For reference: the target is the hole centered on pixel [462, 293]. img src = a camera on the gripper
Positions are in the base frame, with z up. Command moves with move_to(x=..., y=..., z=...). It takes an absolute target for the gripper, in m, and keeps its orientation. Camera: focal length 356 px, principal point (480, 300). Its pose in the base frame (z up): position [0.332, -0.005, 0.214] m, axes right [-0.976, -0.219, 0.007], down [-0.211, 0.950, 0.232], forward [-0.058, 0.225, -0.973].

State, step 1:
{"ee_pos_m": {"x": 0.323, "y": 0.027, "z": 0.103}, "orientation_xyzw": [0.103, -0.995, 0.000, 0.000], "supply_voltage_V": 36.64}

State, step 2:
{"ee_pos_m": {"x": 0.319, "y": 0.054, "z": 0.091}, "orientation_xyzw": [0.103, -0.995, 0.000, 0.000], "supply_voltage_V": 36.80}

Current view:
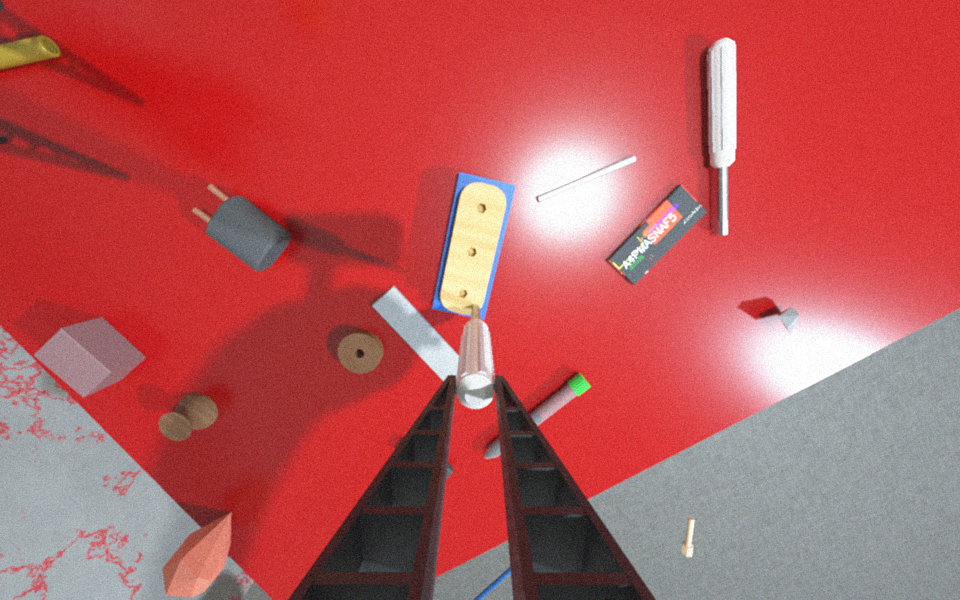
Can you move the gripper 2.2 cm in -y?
move_to(x=0.319, y=0.032, z=0.091)
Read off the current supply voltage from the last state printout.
36.80 V
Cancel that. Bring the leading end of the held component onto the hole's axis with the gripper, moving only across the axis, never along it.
move_to(x=0.330, y=0.047, z=0.091)
